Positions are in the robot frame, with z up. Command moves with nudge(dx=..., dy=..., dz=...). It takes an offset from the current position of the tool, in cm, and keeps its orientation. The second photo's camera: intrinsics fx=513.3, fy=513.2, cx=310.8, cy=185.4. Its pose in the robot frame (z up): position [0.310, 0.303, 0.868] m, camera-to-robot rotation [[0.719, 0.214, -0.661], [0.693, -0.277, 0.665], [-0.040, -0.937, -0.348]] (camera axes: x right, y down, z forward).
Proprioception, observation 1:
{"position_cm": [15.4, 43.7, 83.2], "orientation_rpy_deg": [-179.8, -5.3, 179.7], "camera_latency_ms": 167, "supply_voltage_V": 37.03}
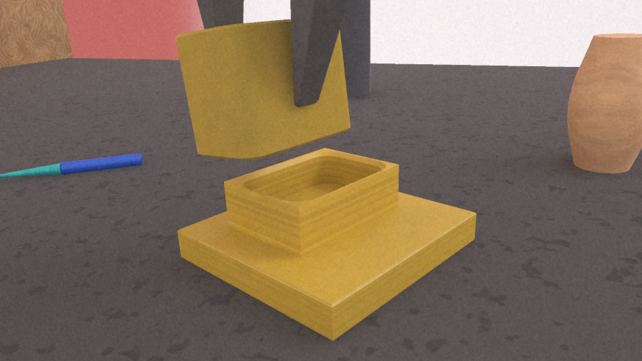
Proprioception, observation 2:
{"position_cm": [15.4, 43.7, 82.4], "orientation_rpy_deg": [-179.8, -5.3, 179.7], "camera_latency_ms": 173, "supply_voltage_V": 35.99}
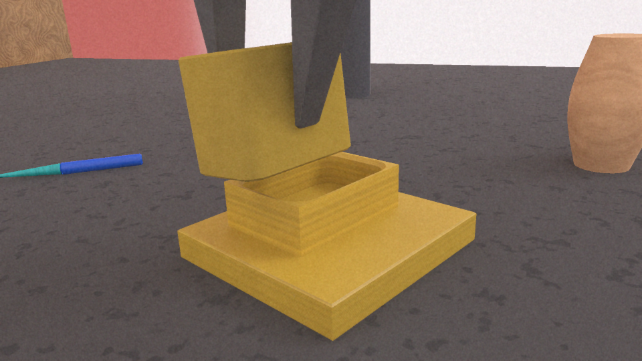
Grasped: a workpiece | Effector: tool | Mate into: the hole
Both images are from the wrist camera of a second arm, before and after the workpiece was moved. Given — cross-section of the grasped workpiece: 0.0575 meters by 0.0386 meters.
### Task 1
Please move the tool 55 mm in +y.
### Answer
nudge(dx=0.0, dy=5.5, dz=0.0)

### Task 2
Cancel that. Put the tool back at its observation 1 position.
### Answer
nudge(dx=0.0, dy=0.0, dz=0.8)
